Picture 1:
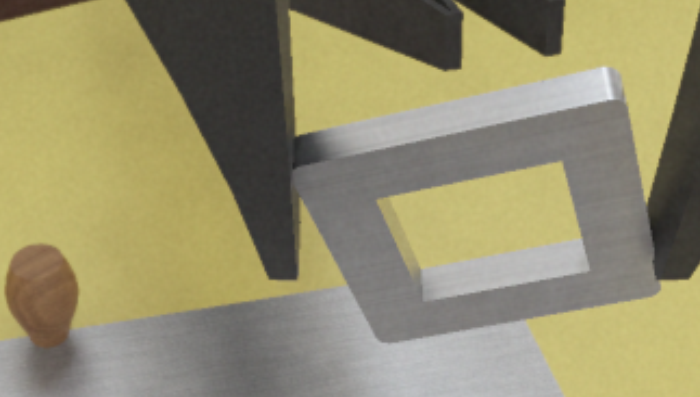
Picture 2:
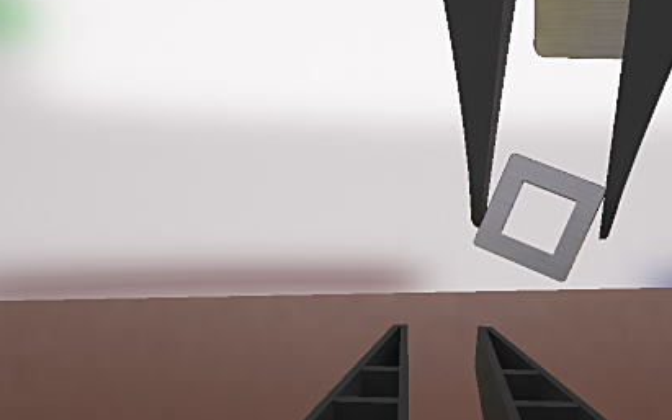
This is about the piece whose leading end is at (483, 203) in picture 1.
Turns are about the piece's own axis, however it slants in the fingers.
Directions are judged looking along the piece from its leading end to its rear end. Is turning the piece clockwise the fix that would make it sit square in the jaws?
no
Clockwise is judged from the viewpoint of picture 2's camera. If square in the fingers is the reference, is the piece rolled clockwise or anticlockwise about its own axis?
clockwise
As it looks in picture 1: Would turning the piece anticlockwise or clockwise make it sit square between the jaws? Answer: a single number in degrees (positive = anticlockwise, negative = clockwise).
-17.0
